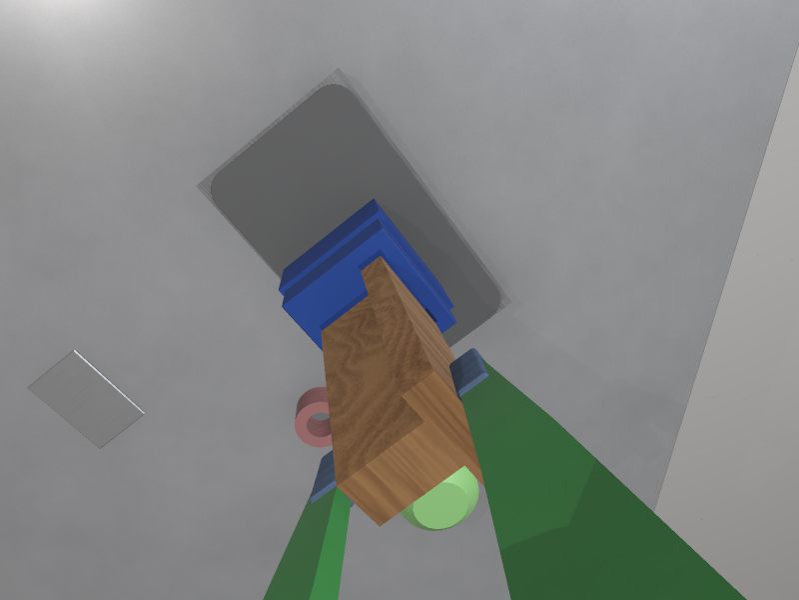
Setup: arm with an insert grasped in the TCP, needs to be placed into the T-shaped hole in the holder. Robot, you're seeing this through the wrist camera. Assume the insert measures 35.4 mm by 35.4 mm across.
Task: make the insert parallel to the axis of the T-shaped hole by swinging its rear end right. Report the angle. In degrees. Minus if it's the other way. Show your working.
Tip at (371,319)
50 mm back along its center line: (392,385)
If it were straight, that would be at (383,379)
The difference has a component of 7.9 px right
At about 3.38 px/mm, that's 7.9 / 3.38 = 2.3 mm
Its rear end leans asin(2.3 / 50) = 3° that way, so its tip points left
Answer: -3
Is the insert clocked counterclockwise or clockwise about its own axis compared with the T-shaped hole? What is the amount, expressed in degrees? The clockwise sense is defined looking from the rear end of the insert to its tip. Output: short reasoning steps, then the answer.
Across its tip, its midline runs from (335,347) to (409,290)
Matched to the T-shaped hole, that would run from (335,347) to (409,290)
So it's rolled about 0°
Answer: 0°
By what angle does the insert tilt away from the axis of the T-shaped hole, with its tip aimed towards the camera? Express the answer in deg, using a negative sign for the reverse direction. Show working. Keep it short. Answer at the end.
If it were straight, the insert would be seen about 21° from end-on
It's seen about 24° from end-on
Its rear end leans 24 - 21 = 3° away from the camera, so its tip points towards the camera
Answer: 3
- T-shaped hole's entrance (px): (371,315)
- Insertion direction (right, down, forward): [-0.11, -0.33, 0.94]
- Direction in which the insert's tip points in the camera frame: [-0.17, -0.36, 0.92]
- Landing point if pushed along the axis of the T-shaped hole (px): (371,316)
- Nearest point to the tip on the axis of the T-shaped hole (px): (371,318)
